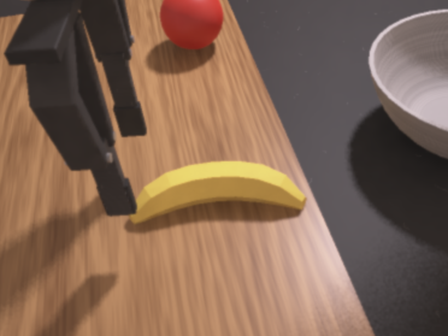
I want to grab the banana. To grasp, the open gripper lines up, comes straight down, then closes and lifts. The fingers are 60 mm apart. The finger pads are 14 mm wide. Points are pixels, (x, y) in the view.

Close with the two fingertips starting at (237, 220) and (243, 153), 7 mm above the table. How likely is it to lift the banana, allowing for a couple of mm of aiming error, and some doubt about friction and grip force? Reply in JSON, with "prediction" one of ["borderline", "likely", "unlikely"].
{"prediction": "likely"}
